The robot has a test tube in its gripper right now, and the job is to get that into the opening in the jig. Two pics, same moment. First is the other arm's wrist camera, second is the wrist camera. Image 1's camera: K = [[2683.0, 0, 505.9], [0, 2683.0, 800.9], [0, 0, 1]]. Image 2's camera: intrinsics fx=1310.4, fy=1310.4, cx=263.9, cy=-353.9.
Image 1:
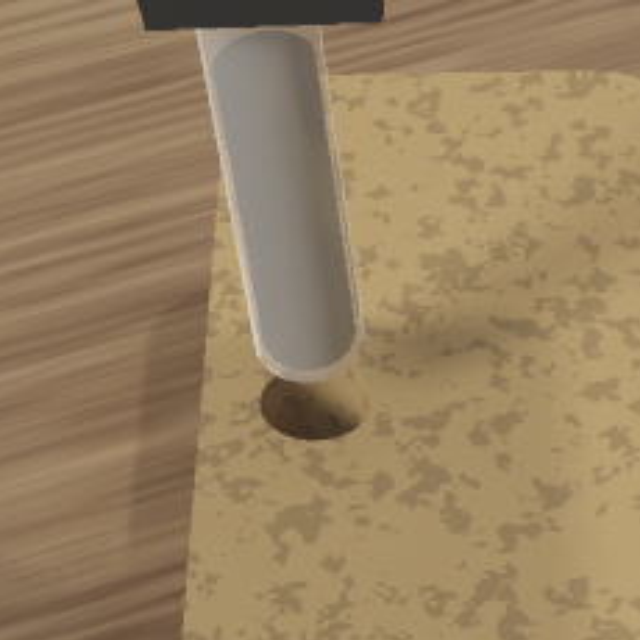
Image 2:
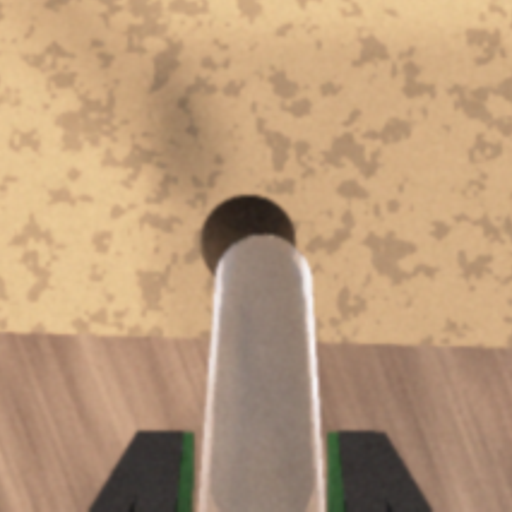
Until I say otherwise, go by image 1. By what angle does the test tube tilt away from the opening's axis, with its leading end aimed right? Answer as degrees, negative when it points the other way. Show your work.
Leading end at (311, 349)
30 mm back along its center line: (263, 55)
If it were straight, that would be at (287, 54)
The difference has a component of 24.2 px left
At about 12.87 px/mm, that's 24.2 / 12.87 = 1.9 mm
Its rear end leans asin(1.9 / 30) = 4° that way, so its leading end points right
So: 4
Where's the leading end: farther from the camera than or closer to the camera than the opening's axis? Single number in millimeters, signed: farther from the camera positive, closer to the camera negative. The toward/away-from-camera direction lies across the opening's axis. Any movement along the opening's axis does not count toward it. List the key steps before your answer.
Image 1: leading end at (311, 349), opening at (316, 401)
Image 2: leading end at (263, 276), opening at (248, 242)
Let g be the gap along the axis, d the offset away from image 1's camera, and s the offset to the right in image 1
s ≈ -0.1 mm
In image 1 it looks 4.5 mm out along the axis: 0.74 g + 0.67 d = 4.5
In image 2 it looks 1.6 mm across the axis (right is positive): -1.0 d - 0.07 s = 1.6
Solving: g = 7.5 mm, d = -1.6 mm
So: -1.6
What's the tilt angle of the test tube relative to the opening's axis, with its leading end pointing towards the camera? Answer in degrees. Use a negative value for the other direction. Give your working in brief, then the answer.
If it were straight, the test tube would be seen about 49° from end-on
It's seen about 50° from end-on
Its rear end leans 50 - 49 = 1° farther from the camera, so its leading end points closer to the camera
So: 1
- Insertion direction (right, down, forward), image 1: [0.01, 0.63, 0.77]
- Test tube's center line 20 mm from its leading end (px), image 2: (262, 404)
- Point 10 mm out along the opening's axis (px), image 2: (247, 288)
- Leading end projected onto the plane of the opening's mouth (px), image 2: (263, 242)
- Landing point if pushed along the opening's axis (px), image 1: (317, 413)
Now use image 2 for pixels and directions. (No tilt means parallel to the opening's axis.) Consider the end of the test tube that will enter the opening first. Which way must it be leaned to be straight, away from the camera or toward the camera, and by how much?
Away from the camera, 4°
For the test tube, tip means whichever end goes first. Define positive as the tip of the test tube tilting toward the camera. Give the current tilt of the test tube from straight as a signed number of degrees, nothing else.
4
